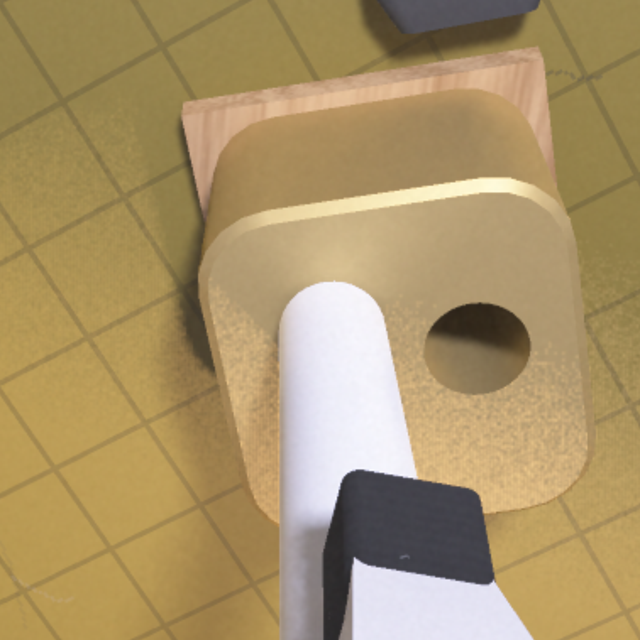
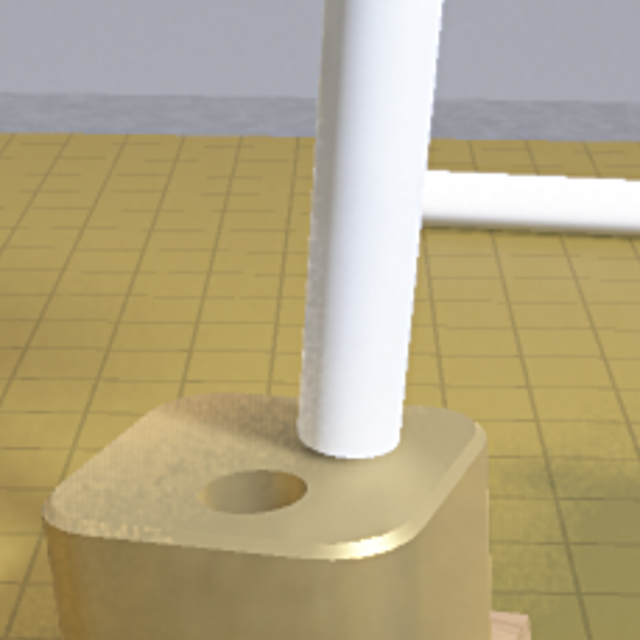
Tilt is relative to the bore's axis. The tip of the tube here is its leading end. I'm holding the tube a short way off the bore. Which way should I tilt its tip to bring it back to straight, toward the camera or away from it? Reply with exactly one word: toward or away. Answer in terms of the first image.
toward
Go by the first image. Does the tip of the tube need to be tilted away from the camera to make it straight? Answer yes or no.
no
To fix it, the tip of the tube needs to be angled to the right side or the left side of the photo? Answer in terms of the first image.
It needs to be angled to the right side.
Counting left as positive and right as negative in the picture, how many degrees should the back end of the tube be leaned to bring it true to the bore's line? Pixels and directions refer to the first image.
2.3°
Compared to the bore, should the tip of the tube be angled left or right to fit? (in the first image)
Right.
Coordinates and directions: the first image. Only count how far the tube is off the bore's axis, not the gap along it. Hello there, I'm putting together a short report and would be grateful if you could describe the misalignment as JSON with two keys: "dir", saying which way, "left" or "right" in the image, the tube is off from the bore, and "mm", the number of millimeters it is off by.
{"dir": "left", "mm": 19.9}
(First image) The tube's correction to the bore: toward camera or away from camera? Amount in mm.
Away from camera, 6.5 mm.
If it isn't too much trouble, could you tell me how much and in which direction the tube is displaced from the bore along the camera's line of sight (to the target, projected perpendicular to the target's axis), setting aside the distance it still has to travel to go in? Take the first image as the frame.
6.5 mm toward the camera
